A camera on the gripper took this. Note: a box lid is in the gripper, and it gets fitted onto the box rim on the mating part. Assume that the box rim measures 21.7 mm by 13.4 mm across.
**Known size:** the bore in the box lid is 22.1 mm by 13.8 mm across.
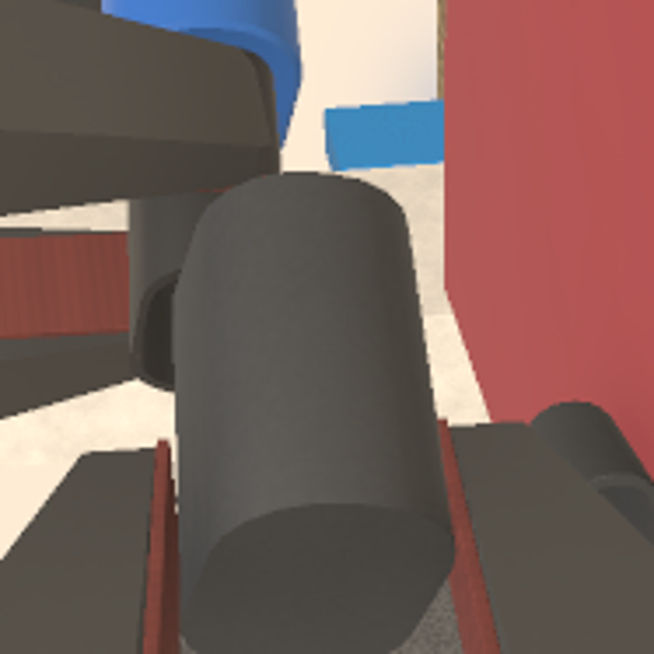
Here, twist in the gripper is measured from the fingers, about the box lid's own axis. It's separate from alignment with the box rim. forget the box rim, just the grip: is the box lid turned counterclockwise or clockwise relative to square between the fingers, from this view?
clockwise
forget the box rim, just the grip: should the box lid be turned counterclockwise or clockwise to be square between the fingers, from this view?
counterclockwise
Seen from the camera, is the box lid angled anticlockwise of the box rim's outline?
No
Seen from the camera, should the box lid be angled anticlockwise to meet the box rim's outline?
Yes
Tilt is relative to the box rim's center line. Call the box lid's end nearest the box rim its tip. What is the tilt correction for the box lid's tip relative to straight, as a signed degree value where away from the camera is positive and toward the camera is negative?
-2°
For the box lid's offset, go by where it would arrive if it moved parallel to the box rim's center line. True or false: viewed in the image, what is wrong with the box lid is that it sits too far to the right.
True
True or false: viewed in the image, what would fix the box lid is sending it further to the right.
False
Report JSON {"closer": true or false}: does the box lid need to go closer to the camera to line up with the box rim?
{"closer": false}
